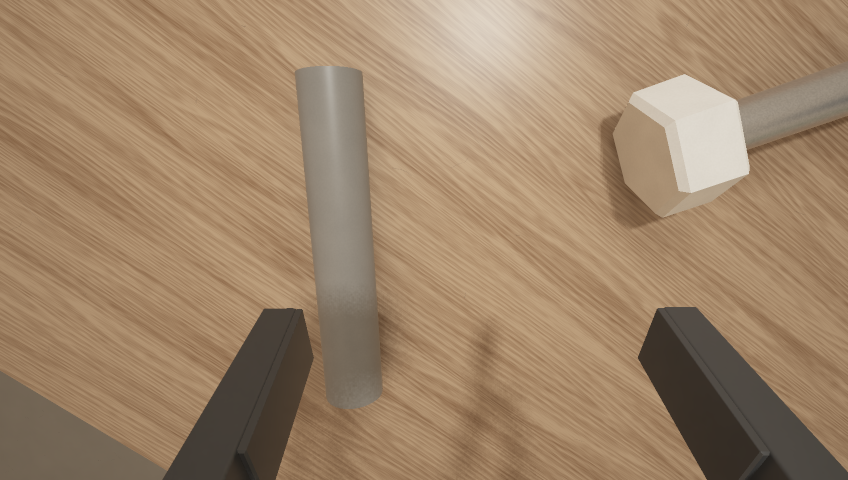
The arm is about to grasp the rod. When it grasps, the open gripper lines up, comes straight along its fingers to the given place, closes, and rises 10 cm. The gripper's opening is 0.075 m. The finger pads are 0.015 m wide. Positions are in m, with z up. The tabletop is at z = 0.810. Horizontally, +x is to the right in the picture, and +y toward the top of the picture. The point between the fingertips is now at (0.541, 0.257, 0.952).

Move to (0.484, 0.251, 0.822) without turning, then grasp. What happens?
It's held firmly, and lifts cleanly.

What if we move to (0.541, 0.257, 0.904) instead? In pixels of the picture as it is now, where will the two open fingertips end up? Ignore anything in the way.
(350, 272) and (571, 271)

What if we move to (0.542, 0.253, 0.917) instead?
(346, 297) and (589, 297)

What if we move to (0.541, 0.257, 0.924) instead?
(337, 291) and (594, 290)

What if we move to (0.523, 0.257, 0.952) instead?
(230, 333) and (565, 332)

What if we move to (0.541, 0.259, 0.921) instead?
(339, 281) and (591, 280)

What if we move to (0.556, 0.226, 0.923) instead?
(390, 385) and (632, 385)
